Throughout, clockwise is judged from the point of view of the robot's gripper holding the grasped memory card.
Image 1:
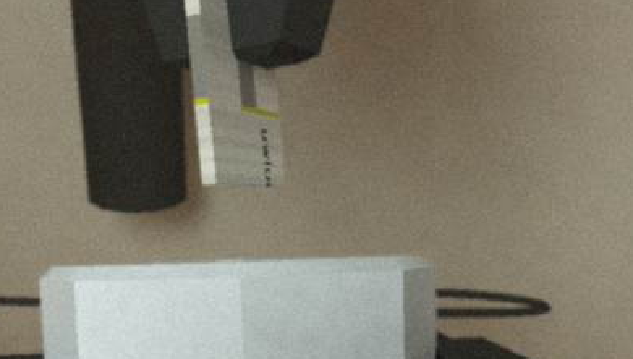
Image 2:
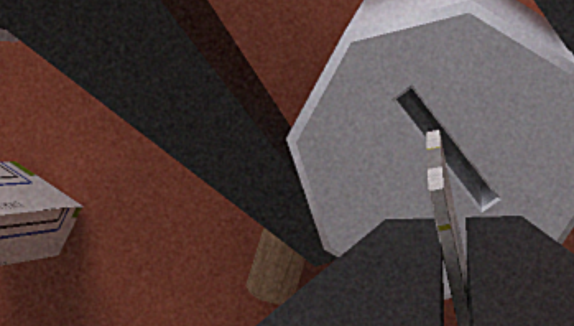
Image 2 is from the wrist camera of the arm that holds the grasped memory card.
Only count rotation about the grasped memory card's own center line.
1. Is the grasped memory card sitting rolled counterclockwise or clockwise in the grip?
Counterclockwise
